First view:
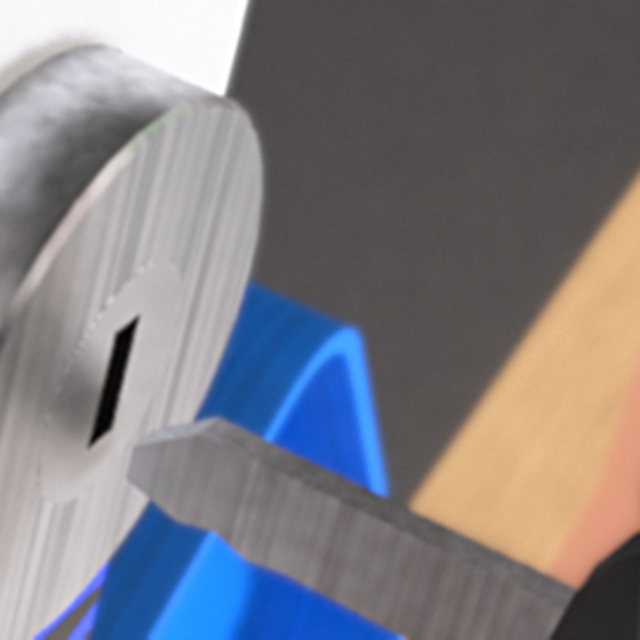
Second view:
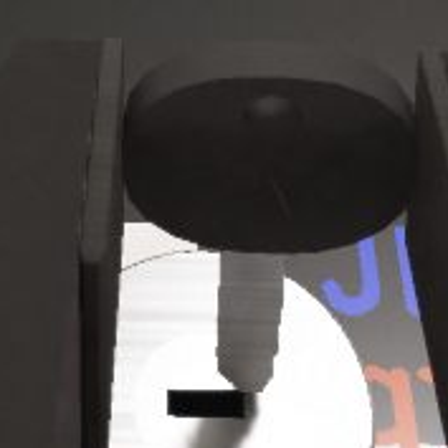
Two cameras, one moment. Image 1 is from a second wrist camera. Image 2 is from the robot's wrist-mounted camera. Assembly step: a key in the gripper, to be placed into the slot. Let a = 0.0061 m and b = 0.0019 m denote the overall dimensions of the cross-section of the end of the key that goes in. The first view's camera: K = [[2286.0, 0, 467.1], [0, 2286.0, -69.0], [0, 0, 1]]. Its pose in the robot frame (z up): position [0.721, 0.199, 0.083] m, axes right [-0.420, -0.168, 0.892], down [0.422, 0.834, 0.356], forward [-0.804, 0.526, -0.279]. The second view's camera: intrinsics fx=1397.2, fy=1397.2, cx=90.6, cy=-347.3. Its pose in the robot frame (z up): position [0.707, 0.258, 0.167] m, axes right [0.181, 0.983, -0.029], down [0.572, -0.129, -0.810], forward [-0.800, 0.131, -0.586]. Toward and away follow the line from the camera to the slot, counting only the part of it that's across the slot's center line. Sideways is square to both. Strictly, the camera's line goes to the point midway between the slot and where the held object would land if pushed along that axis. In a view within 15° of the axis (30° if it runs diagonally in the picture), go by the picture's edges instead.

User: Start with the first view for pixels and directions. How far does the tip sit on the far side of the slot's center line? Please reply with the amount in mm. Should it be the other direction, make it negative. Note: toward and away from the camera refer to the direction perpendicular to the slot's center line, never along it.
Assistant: 3.2

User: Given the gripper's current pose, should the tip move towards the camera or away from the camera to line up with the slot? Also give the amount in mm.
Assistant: Towards, 3.2 mm

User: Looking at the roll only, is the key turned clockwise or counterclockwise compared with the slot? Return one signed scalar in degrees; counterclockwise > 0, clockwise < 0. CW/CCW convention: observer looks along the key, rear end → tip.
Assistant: -1.7
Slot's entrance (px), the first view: (112, 381)
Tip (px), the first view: (139, 453)
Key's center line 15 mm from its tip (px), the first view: (423, 591)
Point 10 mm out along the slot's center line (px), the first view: (301, 472)
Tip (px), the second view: (251, 380)
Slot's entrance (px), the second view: (205, 403)
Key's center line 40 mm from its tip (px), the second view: (273, 75)
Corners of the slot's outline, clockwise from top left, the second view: (167, 389), (243, 390), (245, 418), (167, 417)
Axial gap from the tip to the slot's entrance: 1.7 mm
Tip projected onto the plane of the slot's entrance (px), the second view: (250, 390)
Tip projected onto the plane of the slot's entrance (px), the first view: (109, 438)
